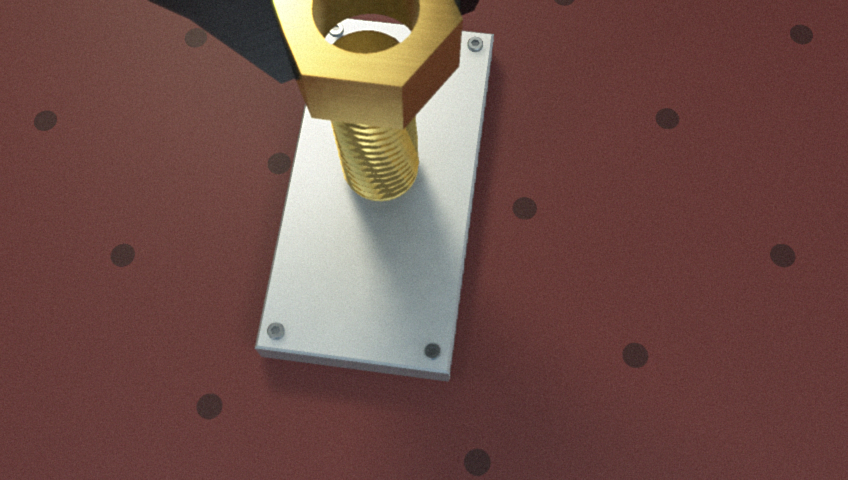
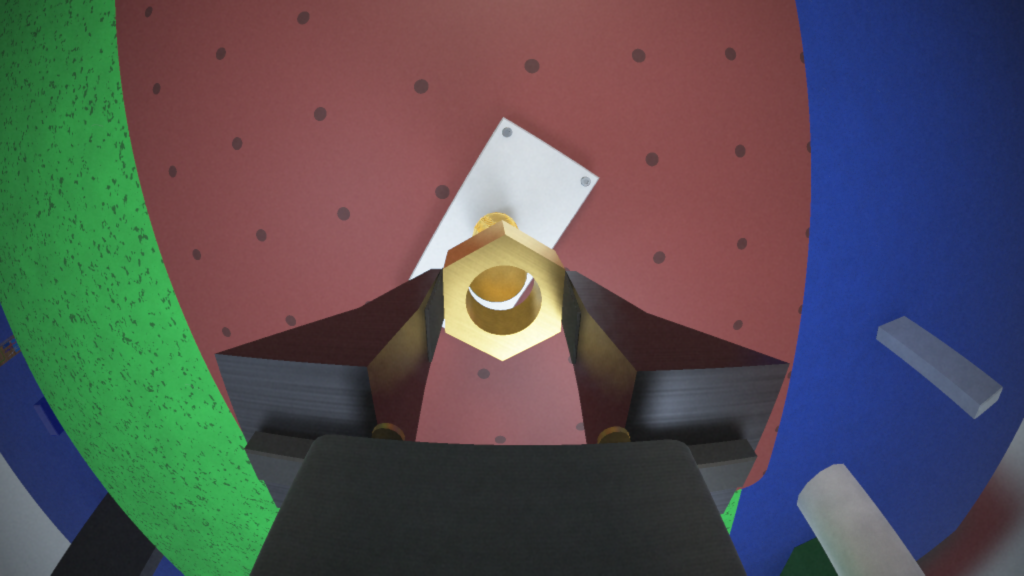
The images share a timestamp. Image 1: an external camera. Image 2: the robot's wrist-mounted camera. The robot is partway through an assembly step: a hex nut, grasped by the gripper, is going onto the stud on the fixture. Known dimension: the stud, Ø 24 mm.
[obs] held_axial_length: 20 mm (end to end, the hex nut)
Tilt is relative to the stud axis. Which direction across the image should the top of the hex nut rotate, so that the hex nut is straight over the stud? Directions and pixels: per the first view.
Left

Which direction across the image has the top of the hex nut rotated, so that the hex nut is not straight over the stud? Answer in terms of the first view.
Right

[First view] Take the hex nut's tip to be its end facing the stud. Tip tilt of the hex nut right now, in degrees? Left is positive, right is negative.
+2°

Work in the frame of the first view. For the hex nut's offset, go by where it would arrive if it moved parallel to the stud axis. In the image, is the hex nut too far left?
No

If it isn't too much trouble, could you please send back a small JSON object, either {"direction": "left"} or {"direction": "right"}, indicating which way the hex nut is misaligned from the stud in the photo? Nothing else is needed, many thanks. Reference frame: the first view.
{"direction": "right"}

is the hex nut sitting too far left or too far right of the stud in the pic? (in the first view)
too far right
